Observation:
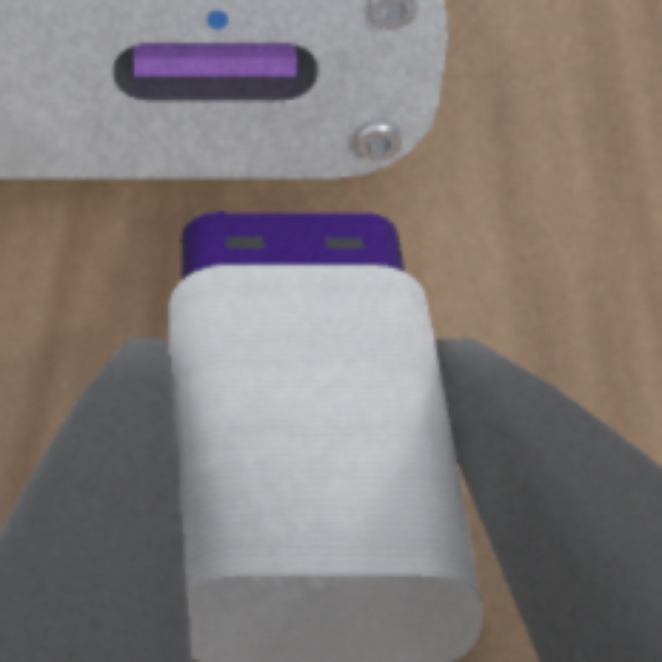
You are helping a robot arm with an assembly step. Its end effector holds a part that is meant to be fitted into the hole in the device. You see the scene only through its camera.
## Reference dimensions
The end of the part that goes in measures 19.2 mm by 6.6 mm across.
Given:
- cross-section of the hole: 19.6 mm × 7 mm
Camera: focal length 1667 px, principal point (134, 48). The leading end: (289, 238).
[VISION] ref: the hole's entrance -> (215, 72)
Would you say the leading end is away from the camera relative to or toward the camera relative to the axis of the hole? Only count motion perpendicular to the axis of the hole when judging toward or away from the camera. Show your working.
Leading end at (289, 238), hole at (215, 72)
Gap along the axis ≈ 17.5 mm
Pushed straight in, it lands at (276, 113)
Its miss has a component of 46.1 px away from the camera
Scale that way ≈ 8.2 px/mm
Offset = 46.1 / 8.2 = 5.6 mm
Answer: away
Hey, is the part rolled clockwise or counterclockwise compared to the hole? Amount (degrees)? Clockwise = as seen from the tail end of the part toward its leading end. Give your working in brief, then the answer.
Across its leading end, its midline runs from (181, 237) to (397, 238)
Matched to the hole, that would run from (181, 237) to (397, 238)
So it's rolled about 0°
Answer: 0°
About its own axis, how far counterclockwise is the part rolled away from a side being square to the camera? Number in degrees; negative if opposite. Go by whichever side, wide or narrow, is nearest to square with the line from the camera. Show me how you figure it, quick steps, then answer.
Across its leading end, its midline runs from (181, 237) to (397, 238)
Square to the camera, that would run from (182, 247) to (397, 228)
So it's rolled about 7° clockwise
Answer: -7
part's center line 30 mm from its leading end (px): (317, 516)
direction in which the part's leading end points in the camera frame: [0.01, -0.59, 0.80]
